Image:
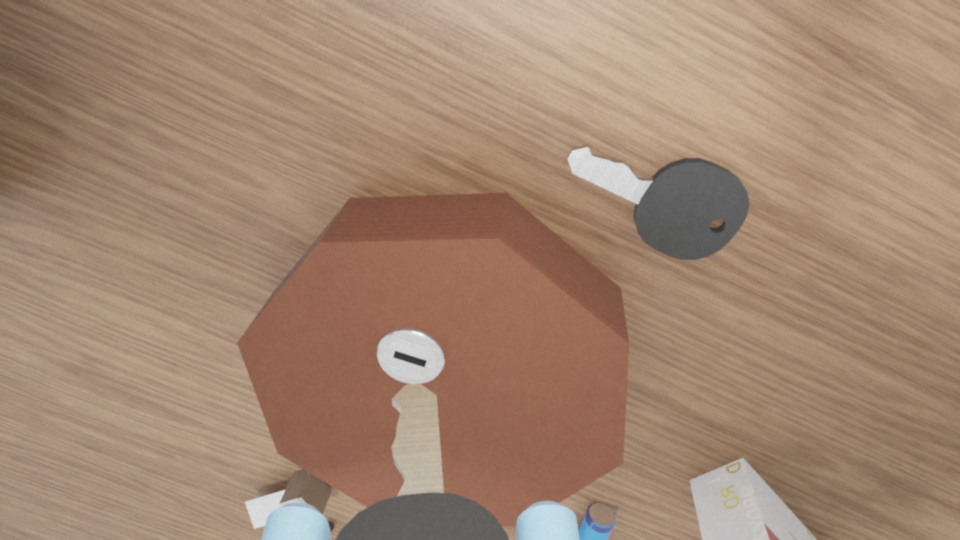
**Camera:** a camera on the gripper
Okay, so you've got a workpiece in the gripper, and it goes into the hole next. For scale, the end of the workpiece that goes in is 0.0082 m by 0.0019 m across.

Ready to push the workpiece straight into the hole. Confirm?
No. Swing the workpiece's back end 15° left and 5° toward the camera, pivoting on its tip. Twist it 17° clockwise, as seen from its back end. Shift the workpiece 2.5 mm left and 31.7 mm away from the camera. Then guide it straight in.
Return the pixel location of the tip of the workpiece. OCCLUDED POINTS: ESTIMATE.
(413,387)
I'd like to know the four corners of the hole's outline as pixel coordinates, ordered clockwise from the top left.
(395,350), (427,360), (424,367), (392,357)
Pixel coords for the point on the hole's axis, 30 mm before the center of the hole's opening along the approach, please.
(382,445)
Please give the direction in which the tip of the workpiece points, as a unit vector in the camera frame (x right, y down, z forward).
[-0.11, -0.65, 0.76]
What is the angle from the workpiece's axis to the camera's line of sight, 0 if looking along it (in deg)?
51°
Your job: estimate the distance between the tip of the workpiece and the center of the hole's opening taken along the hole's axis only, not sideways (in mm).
42.1 mm
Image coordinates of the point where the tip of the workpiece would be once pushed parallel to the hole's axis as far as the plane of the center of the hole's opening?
(448,266)
